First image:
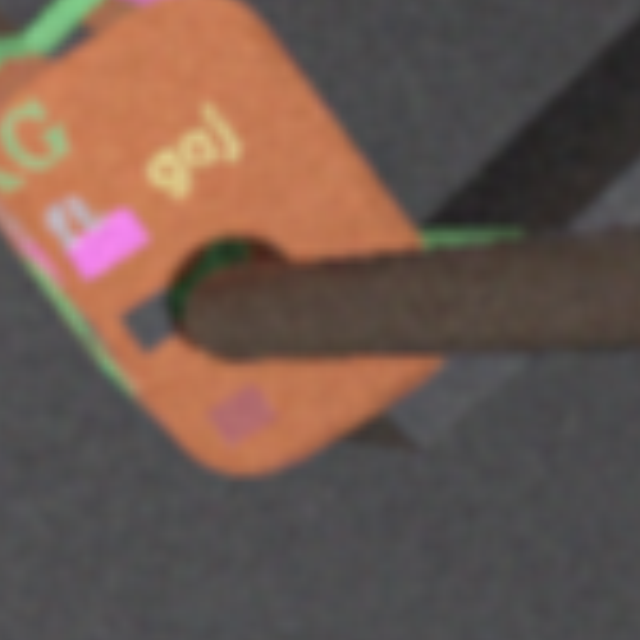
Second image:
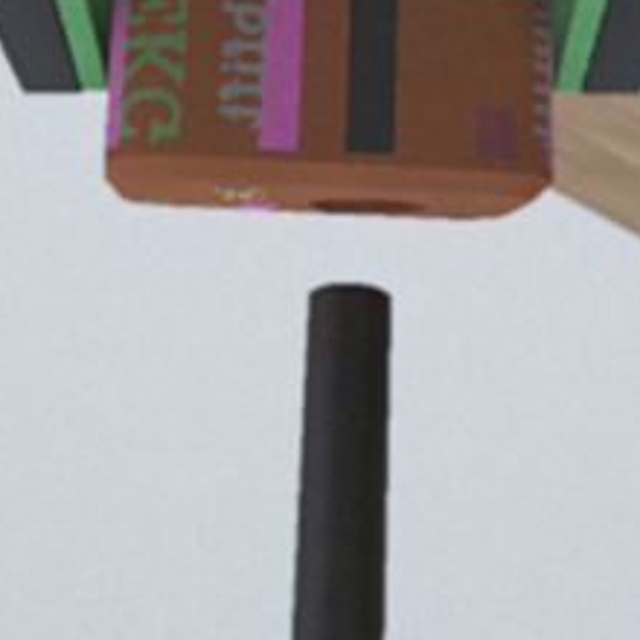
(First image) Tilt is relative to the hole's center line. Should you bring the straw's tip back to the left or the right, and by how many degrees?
The right, 12°
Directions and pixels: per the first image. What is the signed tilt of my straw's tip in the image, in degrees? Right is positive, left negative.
-12°
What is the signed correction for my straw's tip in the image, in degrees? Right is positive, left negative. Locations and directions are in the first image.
12°
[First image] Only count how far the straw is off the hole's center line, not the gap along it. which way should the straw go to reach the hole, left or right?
right
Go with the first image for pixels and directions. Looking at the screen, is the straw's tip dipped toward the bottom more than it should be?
Yes
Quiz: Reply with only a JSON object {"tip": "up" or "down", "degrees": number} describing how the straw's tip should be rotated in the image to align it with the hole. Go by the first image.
{"tip": "up", "degrees": 13}
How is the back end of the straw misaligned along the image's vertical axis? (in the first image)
Tilted up
